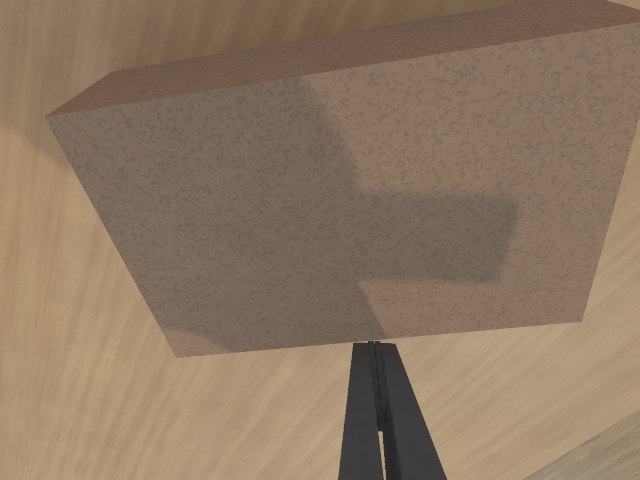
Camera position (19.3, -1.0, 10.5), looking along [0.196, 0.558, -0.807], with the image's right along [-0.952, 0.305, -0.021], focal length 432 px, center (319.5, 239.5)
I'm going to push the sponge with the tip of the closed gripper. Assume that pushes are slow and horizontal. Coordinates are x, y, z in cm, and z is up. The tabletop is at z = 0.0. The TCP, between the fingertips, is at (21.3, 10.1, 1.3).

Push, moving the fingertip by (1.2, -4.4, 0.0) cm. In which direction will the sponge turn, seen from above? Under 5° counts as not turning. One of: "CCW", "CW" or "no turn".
CW

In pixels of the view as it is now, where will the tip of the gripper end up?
(292, 259)

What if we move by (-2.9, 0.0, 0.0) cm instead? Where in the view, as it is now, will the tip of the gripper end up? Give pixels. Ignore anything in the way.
(463, 335)
